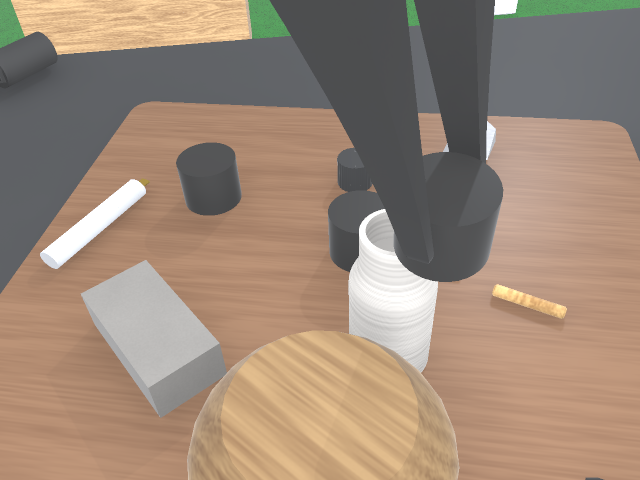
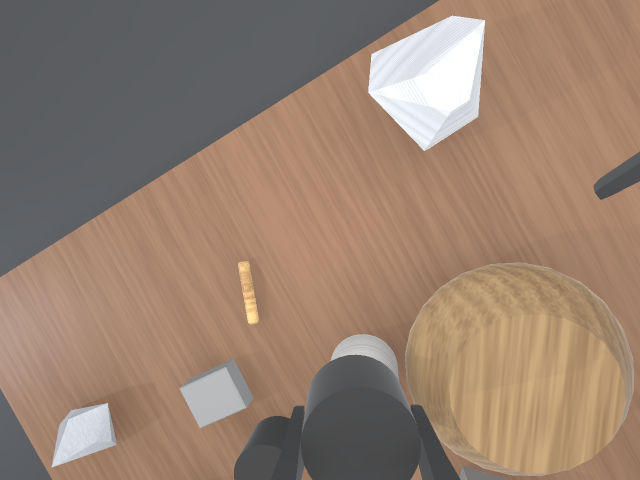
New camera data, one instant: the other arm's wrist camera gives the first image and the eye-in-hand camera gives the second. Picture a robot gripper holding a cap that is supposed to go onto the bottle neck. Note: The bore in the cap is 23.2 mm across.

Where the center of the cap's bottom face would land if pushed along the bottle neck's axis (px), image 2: [355, 397]
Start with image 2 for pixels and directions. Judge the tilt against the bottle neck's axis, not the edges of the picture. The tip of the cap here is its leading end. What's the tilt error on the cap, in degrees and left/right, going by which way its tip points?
6.0° left
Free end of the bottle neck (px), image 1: [396, 230]
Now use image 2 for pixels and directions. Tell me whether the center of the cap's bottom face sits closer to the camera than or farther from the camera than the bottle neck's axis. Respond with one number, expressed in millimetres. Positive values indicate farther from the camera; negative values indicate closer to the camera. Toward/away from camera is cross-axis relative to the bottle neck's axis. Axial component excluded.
-14.8
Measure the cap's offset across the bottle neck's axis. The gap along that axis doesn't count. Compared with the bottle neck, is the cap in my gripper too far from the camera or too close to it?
It's too close to the camera.
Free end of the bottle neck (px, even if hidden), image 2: [356, 447]
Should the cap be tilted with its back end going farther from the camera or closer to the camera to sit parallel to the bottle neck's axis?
Farther
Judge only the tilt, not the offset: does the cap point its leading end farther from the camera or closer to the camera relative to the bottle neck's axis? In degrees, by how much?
Farther, 3.1°
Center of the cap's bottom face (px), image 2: [355, 402]
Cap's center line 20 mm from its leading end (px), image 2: [359, 439]
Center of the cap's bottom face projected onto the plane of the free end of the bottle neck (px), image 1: [440, 250]
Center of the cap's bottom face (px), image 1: [441, 244]
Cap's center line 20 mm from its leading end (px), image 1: [447, 194]
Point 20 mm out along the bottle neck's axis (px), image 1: [399, 177]
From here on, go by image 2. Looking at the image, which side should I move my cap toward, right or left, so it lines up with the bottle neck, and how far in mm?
Right, 1.5 mm
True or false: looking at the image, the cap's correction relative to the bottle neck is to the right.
True
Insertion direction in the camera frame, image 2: [0.14, -0.09, 0.99]
